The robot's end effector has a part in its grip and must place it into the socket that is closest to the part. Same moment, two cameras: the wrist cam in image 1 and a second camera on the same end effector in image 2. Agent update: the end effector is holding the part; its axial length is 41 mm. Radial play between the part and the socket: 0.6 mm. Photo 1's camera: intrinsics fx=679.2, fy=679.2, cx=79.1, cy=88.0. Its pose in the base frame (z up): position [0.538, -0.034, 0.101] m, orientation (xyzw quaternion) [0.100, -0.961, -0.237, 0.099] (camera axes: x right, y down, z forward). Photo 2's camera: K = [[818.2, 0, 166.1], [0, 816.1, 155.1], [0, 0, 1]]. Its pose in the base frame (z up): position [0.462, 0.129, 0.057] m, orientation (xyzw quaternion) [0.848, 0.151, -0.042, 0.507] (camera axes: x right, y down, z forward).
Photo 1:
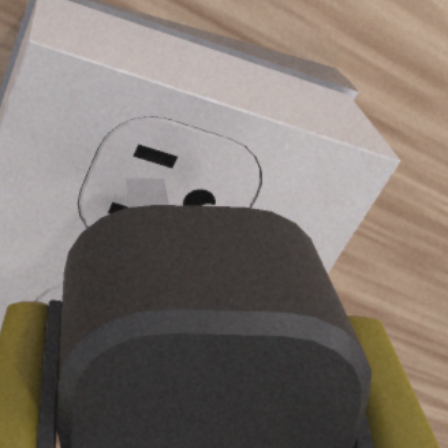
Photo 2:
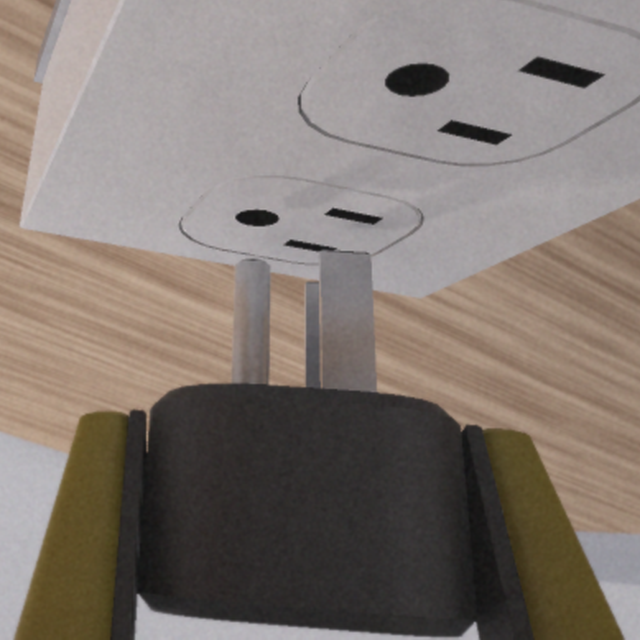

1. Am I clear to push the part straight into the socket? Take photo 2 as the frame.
No. Twist the part 18 degrees clockwise, as seen from its tail end. Then push it straight in.

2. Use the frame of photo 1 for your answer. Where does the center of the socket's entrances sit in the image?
[168, 193]

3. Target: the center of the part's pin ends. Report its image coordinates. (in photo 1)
[172, 213]

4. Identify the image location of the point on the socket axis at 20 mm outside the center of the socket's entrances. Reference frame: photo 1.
[183, 269]

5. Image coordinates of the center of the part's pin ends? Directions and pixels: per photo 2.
[296, 265]

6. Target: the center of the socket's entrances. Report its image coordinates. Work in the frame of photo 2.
[296, 225]

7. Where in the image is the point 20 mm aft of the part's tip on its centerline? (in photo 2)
[297, 420]

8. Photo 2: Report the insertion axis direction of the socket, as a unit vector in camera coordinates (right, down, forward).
[0.07, -0.89, 0.45]

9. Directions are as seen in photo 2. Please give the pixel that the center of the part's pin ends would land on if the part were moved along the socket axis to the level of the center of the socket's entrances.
[296, 225]

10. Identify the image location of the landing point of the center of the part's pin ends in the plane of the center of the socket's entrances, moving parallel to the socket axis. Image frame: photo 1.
[168, 193]
